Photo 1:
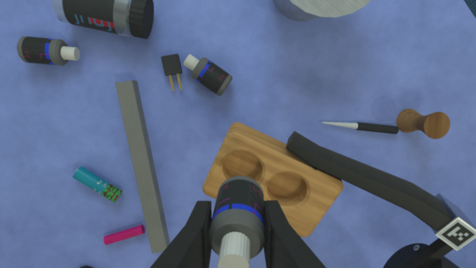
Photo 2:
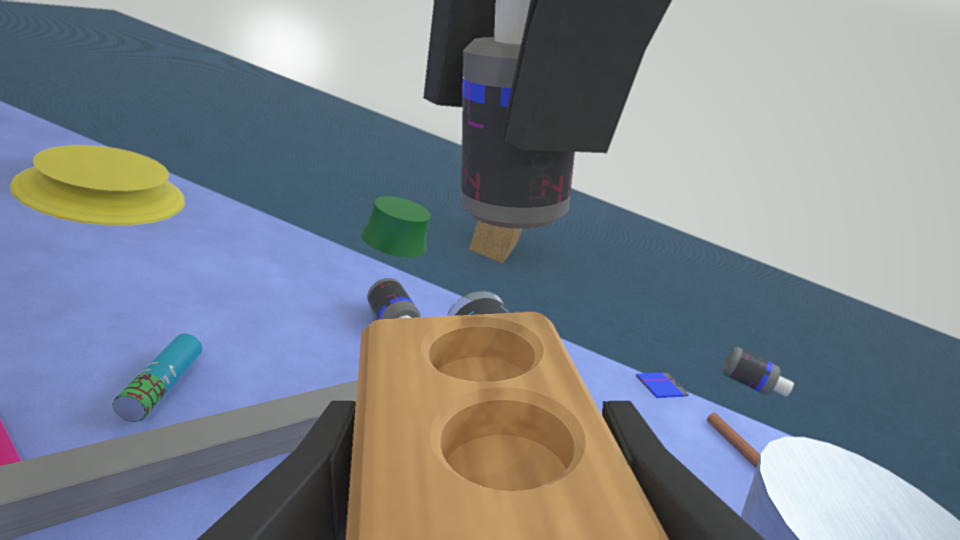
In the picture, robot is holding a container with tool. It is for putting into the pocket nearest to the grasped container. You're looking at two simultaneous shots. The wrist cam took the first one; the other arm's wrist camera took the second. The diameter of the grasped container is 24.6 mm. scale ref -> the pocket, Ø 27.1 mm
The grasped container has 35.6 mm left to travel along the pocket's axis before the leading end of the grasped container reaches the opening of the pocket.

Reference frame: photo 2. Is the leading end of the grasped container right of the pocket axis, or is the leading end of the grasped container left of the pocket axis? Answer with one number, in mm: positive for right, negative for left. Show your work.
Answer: Leading end at [514, 211], pocket at [482, 346]
Gap along the axis ≈ 35.6 mm
Pushed straight in, it lands at [507, 345]
Its miss has a component of 25.1 px right
Scale that way ≈ 3.94 px/mm
Offset = 25.1 / 3.94 = 6.4 mm
=> 6.4
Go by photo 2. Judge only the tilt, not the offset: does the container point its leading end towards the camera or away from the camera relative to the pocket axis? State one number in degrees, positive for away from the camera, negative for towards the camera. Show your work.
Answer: Leading end at [514, 211]
30 mm back along its center line: [522, 75]
If it were straight, that would be at [521, 74]
The difference has a component of 0.6 px towards the camera
At about 0.46 px/mm, that's 0.6 / 0.46 = 1.3 mm
Its rear end leans asin(1.3 / 30) = 2° that way, so its leading end points away from the camera
=> 2
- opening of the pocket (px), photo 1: [242, 170]
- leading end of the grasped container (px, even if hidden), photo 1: [241, 193]
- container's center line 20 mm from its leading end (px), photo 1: [238, 217]
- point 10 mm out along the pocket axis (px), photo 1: [240, 178]
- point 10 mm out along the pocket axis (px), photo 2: [483, 311]
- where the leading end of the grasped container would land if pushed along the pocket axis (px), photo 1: [246, 163]
